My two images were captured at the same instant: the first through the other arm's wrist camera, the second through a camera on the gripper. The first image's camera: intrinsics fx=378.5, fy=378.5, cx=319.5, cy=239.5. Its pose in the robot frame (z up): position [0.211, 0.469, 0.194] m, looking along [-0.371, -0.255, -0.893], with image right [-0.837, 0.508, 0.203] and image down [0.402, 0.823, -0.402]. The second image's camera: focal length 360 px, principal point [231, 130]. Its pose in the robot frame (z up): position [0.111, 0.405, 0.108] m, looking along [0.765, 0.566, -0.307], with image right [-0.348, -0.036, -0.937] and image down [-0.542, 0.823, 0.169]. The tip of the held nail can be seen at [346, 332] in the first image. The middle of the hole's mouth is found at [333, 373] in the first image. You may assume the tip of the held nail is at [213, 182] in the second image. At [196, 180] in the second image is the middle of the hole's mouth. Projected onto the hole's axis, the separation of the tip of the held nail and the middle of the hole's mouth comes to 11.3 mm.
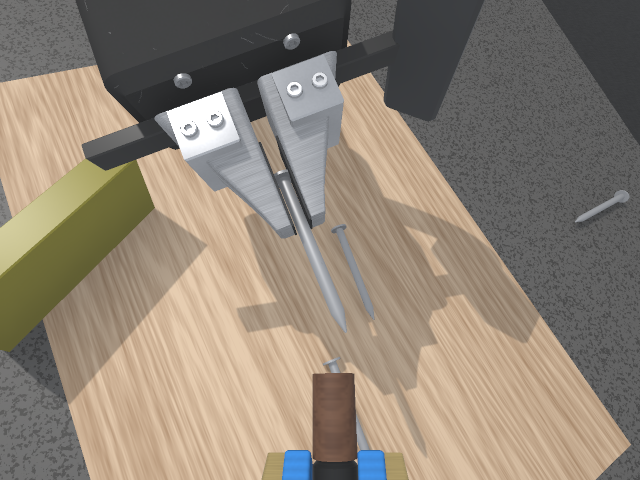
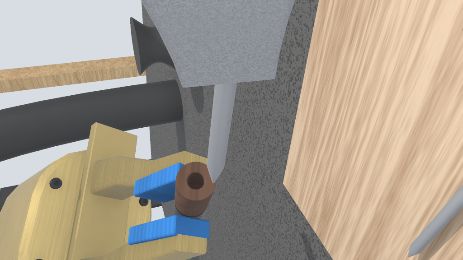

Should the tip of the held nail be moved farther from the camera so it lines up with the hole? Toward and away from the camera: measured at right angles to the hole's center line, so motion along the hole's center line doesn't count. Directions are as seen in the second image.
yes
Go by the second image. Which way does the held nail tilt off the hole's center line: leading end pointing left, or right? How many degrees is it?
right, 7°
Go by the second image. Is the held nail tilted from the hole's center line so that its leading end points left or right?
right
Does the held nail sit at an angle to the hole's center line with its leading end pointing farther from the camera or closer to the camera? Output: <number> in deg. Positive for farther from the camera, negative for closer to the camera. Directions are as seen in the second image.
-20
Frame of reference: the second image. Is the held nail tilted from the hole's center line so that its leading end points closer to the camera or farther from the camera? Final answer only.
closer
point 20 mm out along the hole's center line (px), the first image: [331, 300]
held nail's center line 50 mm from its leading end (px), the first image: [287, 190]
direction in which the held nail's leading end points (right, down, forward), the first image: [0.37, 0.87, -0.33]
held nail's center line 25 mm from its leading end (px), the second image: [223, 104]
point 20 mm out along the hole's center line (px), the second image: [202, 154]
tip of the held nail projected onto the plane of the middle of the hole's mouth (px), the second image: [208, 194]
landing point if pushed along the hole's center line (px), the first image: [347, 373]
